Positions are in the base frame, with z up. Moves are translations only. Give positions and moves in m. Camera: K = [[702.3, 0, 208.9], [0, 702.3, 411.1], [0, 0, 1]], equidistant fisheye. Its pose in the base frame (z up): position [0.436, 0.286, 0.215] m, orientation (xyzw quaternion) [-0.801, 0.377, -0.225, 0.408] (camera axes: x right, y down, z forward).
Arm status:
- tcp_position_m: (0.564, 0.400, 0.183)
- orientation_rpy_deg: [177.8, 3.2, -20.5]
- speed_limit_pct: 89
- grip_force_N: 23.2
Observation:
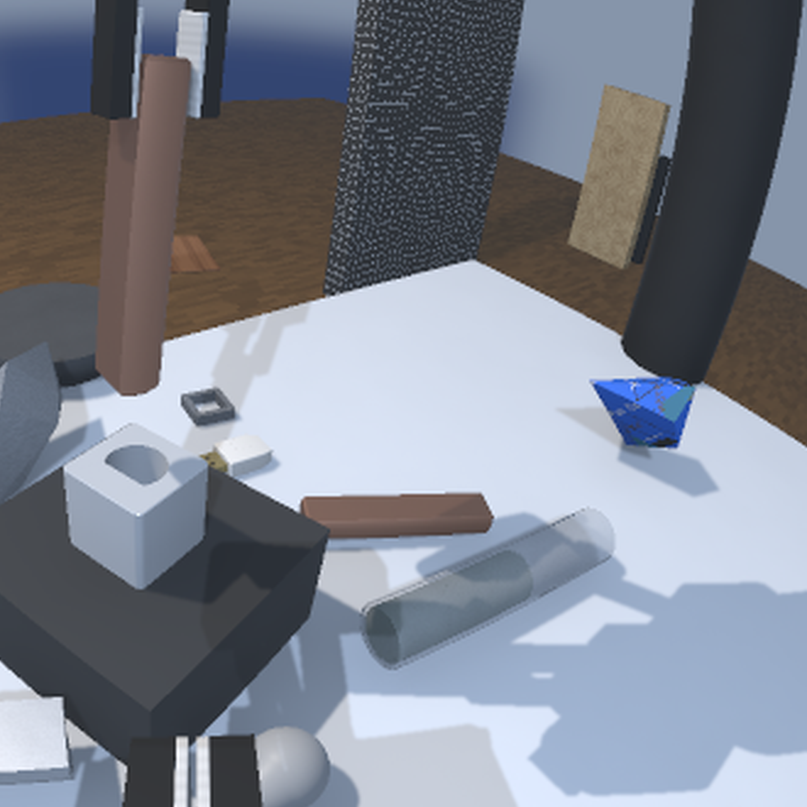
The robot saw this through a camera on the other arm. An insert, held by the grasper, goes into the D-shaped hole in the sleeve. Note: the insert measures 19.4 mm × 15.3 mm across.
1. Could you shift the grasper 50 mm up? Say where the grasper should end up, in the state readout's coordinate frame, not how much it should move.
(0.564, 0.400, 0.233)

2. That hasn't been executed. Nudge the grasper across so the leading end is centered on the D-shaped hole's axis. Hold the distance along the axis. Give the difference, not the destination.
(0.002, -0.002, 0.000)
